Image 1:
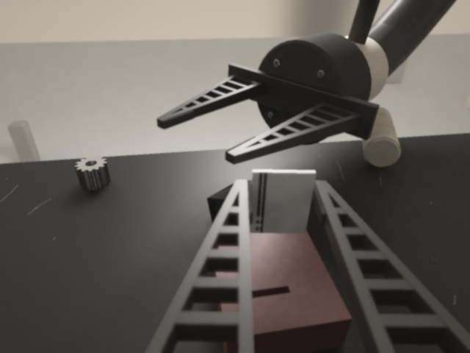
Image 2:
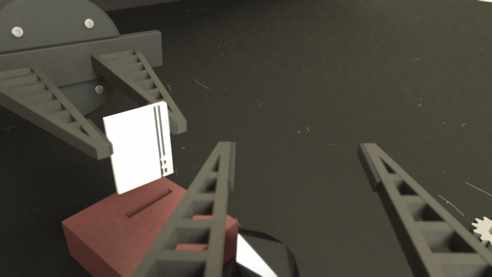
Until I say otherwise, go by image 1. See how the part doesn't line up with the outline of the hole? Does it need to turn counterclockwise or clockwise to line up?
counterclockwise
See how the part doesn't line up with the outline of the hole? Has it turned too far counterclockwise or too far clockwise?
clockwise
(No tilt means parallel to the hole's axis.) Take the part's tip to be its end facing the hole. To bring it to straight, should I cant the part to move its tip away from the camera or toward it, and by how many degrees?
Tip toward the camera, 3°
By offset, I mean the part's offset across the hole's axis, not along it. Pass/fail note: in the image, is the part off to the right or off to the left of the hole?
Off to the right
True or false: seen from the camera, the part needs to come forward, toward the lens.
True
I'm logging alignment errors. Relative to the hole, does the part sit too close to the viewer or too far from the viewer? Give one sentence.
It sits too far from the viewer.
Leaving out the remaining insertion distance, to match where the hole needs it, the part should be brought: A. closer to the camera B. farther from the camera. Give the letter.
A
